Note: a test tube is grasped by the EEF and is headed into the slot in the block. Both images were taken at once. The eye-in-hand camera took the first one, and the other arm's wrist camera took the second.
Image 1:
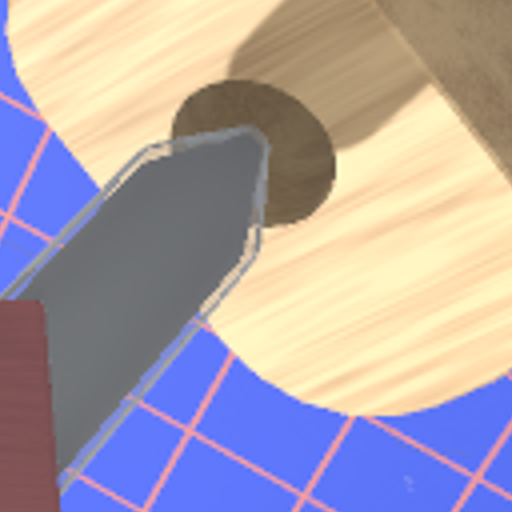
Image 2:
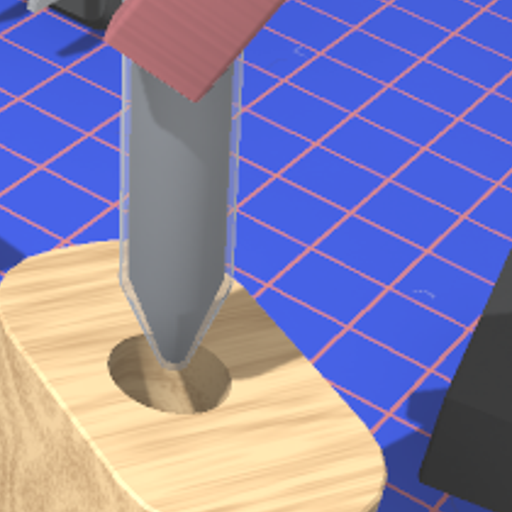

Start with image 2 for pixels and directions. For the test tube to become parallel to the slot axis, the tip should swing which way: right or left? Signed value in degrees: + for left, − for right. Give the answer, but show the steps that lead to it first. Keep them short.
Tip at (173, 362)
30 mm back along its center line: (181, 112)
If it were straight, that would be at (235, 122)
The difference has a component of 55.4 px left
At about 10.29 px/mm, that's 55.4 / 10.29 = 5.4 mm
Its rear end leans asin(5.4 / 30) = 10° that way, so its tip points right
Final answer: 10
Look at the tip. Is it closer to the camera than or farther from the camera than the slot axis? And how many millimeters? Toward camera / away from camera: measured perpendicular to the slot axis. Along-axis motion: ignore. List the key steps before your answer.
Image 2: tip at (173, 362), slot at (169, 373)
Image 1: tip at (252, 142), slot at (252, 154)
Let g be the gap along the axis, d the offset away from image 2's camera, and s the offset to the right in image 2
s ≈ 0.1 mm
In image 2 it looks 1.1 mm out along the axis: 0.8 g + 0.6 d = 1.1
In image 1 it looks -0.8 mm out along the axis: 0.59 g - 0.75 d - 0.29 s = -0.8
Solving: g = 0.4 mm, d = 1.3 mm
Final answer: 1.3 mm farther
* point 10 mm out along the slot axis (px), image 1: (216, 226)
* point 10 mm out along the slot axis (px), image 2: (189, 296)
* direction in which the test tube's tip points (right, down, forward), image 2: [-0.01, 0.86, 0.50]
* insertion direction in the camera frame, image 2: [-0.19, 0.83, 0.52]
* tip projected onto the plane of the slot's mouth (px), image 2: (172, 365)
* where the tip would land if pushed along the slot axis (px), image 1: (253, 139)
